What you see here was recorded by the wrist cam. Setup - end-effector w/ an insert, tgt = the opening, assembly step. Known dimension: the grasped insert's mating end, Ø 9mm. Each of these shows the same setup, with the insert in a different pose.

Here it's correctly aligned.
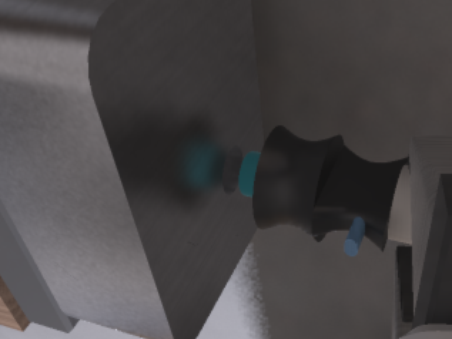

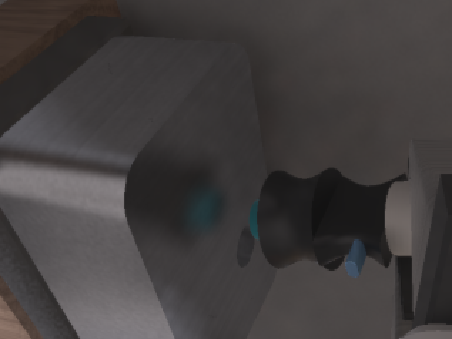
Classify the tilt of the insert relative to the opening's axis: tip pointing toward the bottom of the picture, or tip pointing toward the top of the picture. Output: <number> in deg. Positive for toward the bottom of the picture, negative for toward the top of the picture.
9
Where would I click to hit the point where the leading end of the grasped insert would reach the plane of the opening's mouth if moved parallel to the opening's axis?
[238, 216]

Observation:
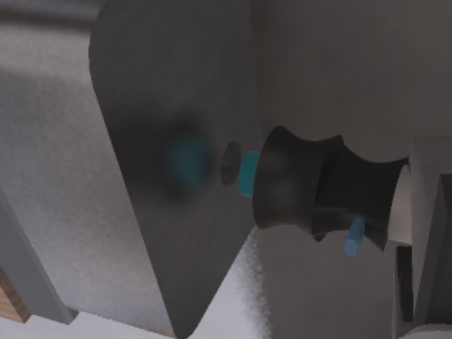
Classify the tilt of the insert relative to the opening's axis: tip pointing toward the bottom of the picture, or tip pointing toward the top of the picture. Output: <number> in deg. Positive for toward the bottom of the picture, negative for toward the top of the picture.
0
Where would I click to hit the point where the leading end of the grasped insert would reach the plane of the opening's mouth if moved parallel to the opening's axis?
[227, 169]

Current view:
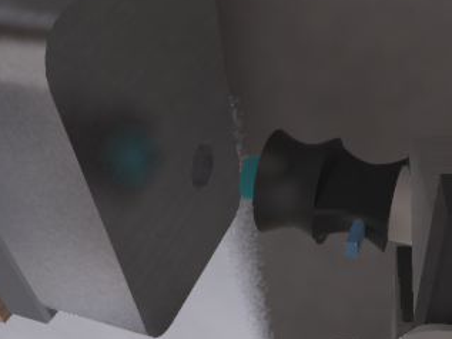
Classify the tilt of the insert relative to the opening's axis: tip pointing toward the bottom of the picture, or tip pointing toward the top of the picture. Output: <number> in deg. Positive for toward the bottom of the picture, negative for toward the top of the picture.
1
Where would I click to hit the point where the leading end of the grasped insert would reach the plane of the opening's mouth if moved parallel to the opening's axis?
[197, 168]

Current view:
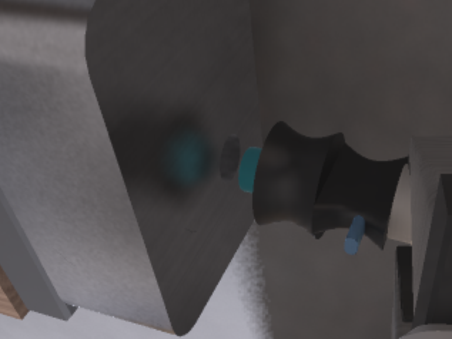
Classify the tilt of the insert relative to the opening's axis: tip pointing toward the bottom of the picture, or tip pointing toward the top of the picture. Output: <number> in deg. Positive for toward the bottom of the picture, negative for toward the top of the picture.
-1
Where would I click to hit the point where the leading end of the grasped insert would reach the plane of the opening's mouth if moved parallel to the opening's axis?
[226, 164]

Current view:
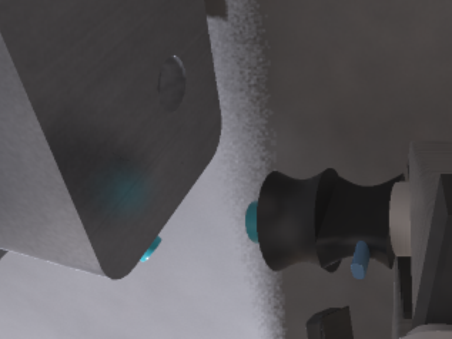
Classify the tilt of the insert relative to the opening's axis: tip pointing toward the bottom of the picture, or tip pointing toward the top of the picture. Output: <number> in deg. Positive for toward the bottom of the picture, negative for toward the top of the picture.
13
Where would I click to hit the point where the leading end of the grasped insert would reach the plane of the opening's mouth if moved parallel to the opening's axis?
[194, 208]

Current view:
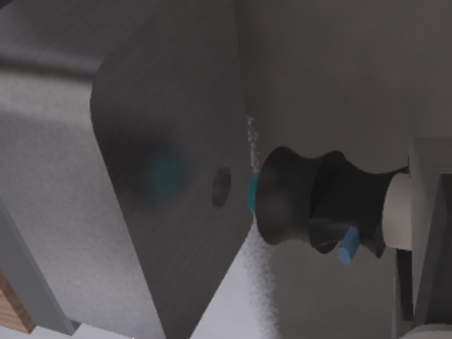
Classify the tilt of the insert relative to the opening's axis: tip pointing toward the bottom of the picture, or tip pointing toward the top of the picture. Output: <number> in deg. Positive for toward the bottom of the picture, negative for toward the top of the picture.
4
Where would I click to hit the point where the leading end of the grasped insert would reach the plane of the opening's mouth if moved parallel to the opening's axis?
[218, 185]

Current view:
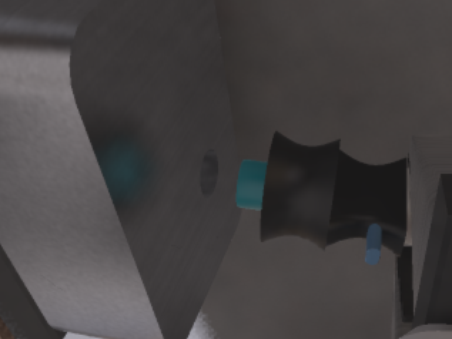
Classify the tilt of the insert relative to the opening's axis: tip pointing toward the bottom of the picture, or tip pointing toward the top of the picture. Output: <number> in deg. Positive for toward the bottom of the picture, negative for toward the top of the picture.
-1
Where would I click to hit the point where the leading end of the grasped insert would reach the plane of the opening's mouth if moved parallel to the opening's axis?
[190, 177]
